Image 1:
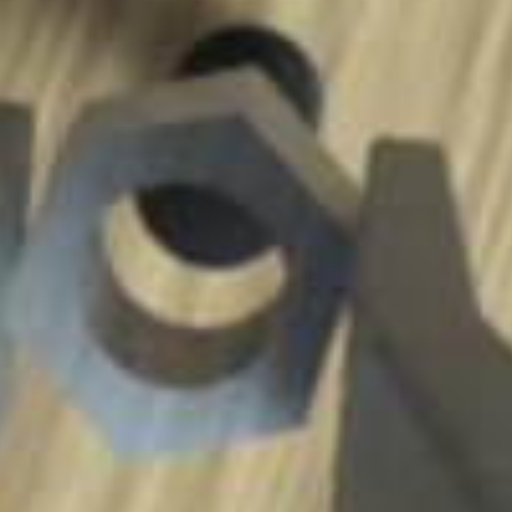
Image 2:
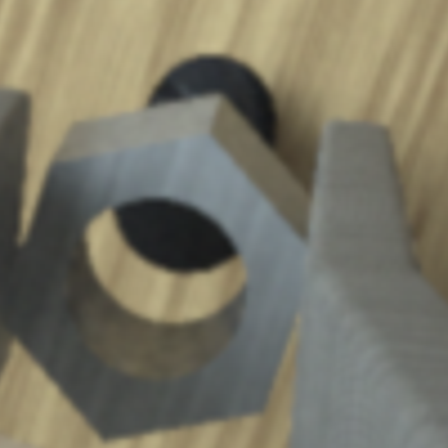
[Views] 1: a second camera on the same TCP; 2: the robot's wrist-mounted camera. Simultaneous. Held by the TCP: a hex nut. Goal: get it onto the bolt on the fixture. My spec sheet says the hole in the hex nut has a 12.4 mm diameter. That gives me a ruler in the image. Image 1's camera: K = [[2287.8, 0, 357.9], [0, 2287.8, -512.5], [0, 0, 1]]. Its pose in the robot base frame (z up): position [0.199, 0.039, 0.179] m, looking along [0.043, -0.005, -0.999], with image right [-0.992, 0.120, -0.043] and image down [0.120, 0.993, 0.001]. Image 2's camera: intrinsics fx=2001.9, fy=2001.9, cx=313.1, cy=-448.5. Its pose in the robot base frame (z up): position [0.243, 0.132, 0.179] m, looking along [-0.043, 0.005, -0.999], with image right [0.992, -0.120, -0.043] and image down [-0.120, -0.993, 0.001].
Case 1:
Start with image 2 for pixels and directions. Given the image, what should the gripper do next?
It's lined up and straight, so slide it straight on.
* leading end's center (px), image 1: x=201, y=229
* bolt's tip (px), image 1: x=215, y=187
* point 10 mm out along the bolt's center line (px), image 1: x=198, y=236
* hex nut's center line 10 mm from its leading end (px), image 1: x=181, y=284
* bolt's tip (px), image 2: x=184, y=201
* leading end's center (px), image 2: x=172, y=237
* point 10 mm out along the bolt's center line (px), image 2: x=169, y=247
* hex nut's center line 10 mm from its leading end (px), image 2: x=156, y=287
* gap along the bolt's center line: 0.83 cm
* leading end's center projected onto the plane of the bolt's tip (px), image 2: x=184, y=200
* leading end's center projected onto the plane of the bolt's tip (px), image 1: x=215, y=189
